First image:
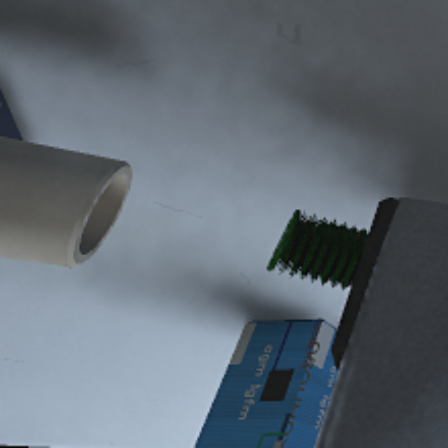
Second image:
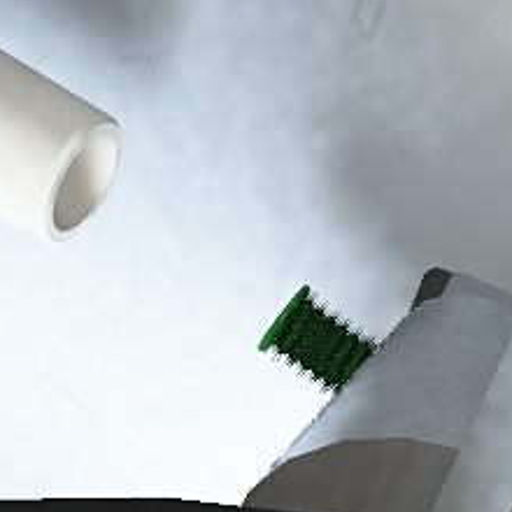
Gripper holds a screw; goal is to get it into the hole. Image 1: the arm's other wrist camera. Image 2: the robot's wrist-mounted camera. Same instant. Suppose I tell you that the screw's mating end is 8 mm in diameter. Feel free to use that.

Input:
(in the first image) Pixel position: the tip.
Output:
(281, 238)
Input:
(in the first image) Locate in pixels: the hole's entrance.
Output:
(104, 213)
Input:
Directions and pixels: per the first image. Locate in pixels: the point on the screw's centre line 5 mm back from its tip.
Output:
(322, 249)
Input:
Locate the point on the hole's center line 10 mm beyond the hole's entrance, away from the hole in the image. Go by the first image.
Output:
(208, 231)
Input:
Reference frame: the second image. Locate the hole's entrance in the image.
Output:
(85, 183)
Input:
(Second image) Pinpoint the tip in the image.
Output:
(281, 316)
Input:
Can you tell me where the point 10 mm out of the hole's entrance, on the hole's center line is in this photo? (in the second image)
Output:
(207, 252)
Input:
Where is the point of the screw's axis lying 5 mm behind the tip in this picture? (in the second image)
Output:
(326, 349)
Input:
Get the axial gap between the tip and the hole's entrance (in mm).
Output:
17.3 mm
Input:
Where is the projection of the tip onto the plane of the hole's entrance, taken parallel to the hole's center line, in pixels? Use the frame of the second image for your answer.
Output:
(87, 208)
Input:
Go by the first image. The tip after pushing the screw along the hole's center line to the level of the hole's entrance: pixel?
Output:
(116, 209)
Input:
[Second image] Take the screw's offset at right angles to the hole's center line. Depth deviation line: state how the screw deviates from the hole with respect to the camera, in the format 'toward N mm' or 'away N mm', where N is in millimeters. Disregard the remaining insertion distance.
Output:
away 2.8 mm
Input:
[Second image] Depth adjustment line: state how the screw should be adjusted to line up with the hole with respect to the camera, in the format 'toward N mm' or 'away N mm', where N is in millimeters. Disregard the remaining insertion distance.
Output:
toward 2.8 mm
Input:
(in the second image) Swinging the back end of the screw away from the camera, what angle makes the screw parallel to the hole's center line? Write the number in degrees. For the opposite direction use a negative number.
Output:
-1
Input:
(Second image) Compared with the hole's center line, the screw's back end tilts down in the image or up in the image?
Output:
Down
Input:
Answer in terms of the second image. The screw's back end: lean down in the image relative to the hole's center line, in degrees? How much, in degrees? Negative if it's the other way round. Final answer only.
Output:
+8
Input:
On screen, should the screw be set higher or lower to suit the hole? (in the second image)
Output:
higher
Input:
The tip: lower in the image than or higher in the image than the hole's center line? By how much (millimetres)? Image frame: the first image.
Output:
Higher, 0.6 mm
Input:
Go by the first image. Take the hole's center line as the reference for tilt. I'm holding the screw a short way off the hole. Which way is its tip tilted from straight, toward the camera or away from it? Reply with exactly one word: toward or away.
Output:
toward
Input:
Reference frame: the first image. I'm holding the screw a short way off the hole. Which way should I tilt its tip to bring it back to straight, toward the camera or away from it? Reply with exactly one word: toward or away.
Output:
away
